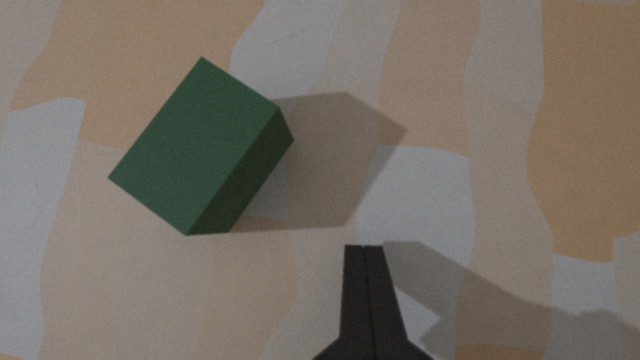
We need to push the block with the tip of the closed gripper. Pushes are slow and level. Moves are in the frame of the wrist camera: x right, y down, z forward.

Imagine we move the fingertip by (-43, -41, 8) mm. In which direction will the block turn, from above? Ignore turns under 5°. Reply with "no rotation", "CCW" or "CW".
CCW
